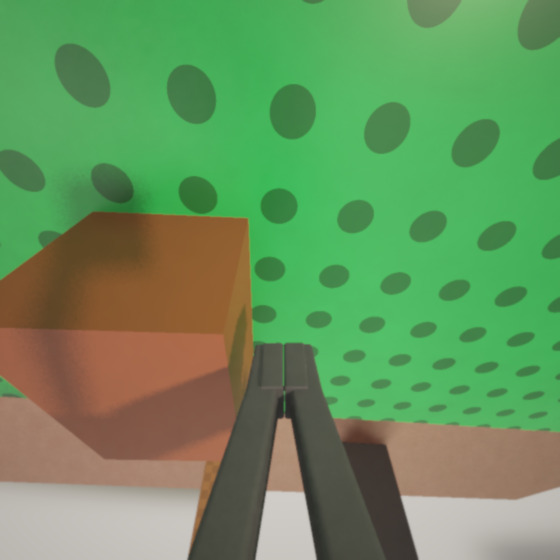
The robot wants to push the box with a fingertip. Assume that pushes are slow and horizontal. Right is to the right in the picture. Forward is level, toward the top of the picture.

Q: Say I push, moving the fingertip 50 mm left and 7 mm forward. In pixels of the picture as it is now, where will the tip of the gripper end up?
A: (166, 350)

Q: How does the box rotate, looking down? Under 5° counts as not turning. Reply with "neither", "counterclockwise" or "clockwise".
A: counterclockwise

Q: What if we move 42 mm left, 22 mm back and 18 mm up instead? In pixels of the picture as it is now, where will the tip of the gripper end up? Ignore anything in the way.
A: (189, 422)

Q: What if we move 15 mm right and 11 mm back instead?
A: (315, 373)
